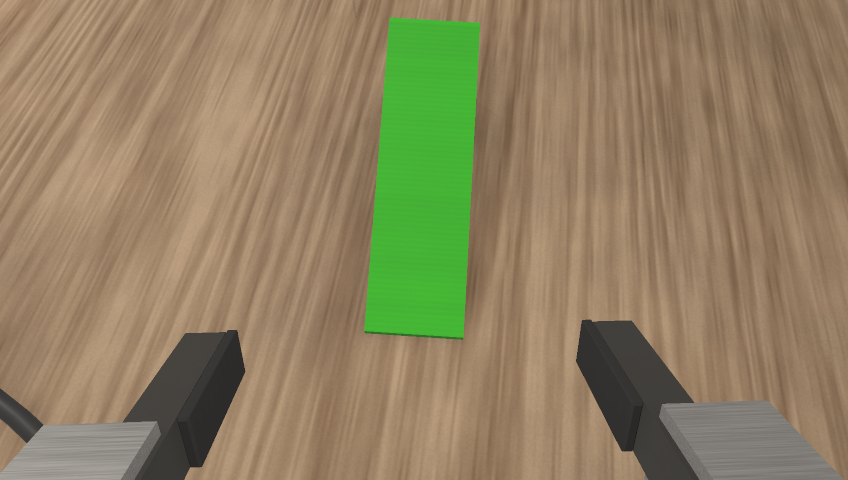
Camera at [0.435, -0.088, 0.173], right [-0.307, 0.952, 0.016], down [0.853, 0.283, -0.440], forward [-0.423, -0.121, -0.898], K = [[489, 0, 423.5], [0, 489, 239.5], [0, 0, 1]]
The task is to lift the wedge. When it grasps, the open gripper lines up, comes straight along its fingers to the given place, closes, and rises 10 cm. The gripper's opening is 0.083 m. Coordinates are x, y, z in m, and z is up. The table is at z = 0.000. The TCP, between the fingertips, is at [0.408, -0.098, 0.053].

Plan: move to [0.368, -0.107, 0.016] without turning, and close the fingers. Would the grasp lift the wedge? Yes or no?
No

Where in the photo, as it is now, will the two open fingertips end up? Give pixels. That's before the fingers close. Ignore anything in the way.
[304, 259] and [540, 253]

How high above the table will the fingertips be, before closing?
0.016 m

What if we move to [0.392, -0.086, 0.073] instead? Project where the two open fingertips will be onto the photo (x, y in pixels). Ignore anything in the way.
[294, 277] and [669, 267]
